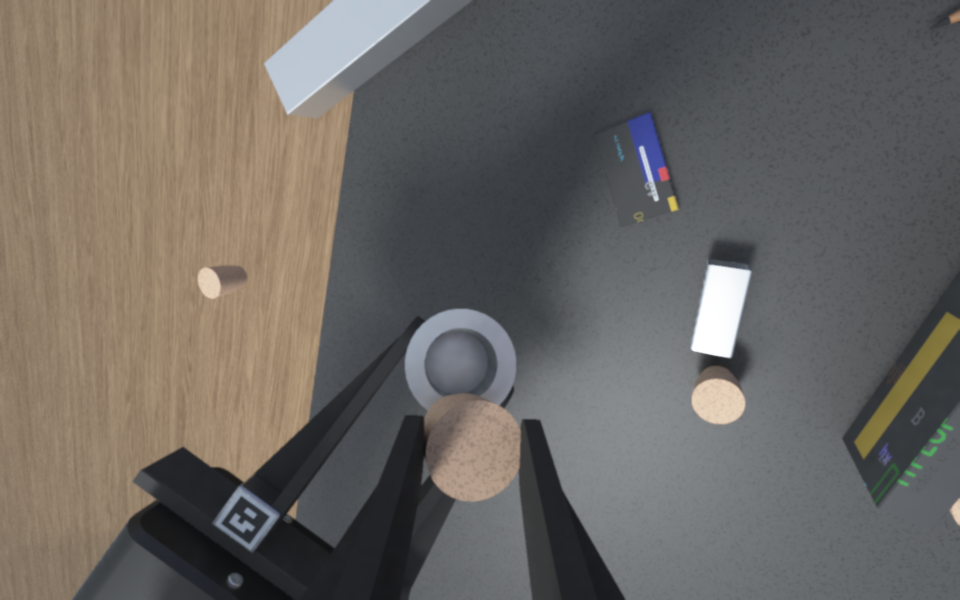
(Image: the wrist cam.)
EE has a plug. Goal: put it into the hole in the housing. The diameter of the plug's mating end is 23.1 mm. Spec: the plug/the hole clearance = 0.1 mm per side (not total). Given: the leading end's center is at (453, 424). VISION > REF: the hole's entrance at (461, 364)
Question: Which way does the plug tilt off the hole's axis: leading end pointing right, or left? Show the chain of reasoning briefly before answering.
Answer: Leading end at (453, 424)
20 mm back along its center line: (467, 441)
If it were straight, that would be at (456, 435)
The difference has a component of 11.7 px right
At about 3.84 px/mm, that's 11.7 / 3.84 = 3.0 mm
Its back end leans asin(3.0 / 20) = 9° that way, so its leading end points left
Answer: left

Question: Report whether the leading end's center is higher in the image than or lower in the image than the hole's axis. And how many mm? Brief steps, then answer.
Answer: Leading end at (453, 424), hole at (461, 364)
Gap along the axis ≈ 7.6 mm
Pushed straight in, it lands at (451, 420)
Its miss has a component of 56.3 px down in the image
Scale that way ≈ 3.2 px/mm
Offset = 56.3 / 3.2 = 17.6 mm
Answer: 17.6 mm lower

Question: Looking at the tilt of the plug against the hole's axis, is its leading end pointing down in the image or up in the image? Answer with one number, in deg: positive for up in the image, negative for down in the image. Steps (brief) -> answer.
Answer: Leading end at (453, 424)
20 mm back along its center line: (467, 441)
If it were straight, that would be at (456, 435)
The difference has a component of 6.9 px down in the image
At about 3.94 px/mm, that's 6.9 / 3.94 = 1.8 mm
Its back end leans asin(1.8 / 20) = 5° that way, so its leading end points up in the image
Answer: 5
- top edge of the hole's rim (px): (461, 327)
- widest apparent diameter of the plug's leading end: 60 px
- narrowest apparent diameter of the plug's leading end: 56 px
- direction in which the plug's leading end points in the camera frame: [-0.25, 0.01, 0.97]
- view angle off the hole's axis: 4°
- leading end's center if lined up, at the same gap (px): (462, 364)
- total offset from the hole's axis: 17.8 mm
